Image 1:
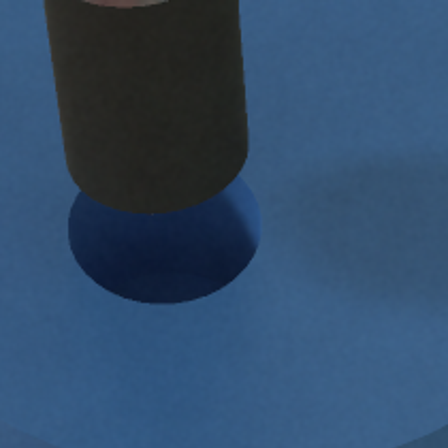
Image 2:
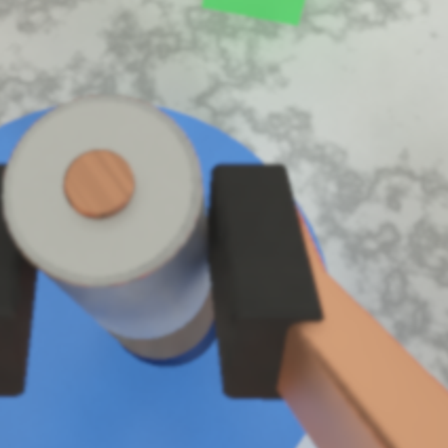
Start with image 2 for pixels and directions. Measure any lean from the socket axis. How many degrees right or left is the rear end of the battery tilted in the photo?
5° left.

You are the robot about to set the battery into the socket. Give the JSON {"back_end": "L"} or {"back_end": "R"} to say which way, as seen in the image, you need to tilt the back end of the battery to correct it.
{"back_end": "R"}

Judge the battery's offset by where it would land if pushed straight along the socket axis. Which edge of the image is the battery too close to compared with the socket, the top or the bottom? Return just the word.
bottom

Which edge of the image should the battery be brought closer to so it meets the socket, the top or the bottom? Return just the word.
top

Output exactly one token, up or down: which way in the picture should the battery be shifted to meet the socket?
up

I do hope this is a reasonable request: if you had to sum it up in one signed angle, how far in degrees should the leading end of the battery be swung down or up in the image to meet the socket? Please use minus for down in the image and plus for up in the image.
-6°

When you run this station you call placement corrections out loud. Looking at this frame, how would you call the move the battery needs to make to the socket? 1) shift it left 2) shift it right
2

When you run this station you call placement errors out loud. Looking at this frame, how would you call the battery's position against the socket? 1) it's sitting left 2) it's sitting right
1

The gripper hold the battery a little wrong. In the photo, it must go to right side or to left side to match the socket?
Right side
